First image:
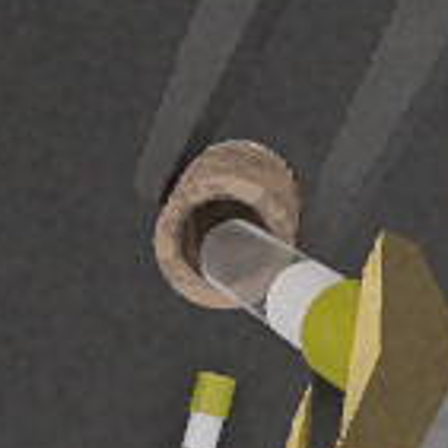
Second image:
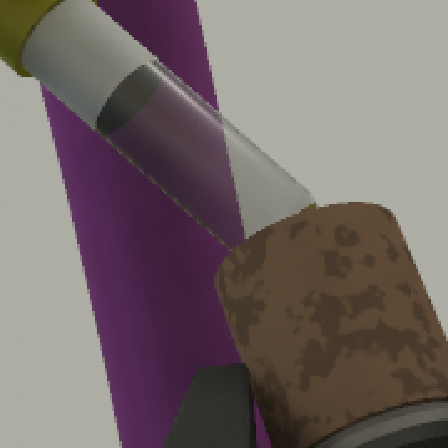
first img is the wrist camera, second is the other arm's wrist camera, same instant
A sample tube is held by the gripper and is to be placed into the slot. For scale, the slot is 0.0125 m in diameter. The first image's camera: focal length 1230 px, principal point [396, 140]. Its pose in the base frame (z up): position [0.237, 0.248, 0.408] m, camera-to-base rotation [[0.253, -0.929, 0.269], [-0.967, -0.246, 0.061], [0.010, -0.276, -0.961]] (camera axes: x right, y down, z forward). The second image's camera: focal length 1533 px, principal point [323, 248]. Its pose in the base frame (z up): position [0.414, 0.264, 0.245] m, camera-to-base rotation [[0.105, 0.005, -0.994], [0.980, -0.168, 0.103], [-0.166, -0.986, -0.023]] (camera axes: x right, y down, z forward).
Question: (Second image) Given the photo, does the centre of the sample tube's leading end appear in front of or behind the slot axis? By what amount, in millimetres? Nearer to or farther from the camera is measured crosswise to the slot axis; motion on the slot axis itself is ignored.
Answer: behind, 0.1 mm
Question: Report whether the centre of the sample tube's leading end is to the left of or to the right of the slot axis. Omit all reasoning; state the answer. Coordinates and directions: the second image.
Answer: left
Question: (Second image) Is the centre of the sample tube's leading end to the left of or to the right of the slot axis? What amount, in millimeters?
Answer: left, 1.1 mm
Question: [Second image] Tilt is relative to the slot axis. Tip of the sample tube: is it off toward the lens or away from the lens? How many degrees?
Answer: Away from the lens, 12°
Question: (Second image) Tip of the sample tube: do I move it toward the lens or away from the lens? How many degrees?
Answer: Toward the lens, 12°
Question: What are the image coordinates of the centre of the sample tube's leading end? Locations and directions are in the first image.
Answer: [229, 252]
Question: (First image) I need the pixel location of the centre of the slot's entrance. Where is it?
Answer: [224, 243]
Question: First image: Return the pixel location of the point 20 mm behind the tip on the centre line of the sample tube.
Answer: [295, 295]
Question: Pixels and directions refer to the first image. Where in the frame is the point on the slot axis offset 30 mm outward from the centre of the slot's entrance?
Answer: [196, 320]
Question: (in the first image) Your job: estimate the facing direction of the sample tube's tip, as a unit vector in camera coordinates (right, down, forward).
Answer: [-0.52, -0.19, 0.84]
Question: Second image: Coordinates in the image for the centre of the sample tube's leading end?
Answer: [287, 236]
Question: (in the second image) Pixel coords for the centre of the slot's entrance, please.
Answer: [306, 254]
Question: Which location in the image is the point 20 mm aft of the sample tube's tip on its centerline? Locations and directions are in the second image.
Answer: [143, 109]
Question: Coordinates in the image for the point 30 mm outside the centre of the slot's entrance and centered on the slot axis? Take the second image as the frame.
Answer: [214, 15]
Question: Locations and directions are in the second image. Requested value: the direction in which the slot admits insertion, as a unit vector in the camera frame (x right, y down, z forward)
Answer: [0.33, 0.85, -0.41]
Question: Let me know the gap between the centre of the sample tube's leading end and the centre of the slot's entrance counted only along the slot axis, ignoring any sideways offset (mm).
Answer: 2.6 mm
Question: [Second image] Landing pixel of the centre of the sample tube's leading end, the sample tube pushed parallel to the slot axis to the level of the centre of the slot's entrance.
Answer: [296, 259]
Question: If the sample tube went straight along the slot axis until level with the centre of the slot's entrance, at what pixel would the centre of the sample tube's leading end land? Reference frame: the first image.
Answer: [231, 246]
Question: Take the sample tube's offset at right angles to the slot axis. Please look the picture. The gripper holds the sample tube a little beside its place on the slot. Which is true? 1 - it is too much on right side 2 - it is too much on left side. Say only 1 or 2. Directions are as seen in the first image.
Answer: 1
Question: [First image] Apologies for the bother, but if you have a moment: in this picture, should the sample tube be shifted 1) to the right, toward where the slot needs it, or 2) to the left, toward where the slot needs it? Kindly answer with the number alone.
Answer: 2
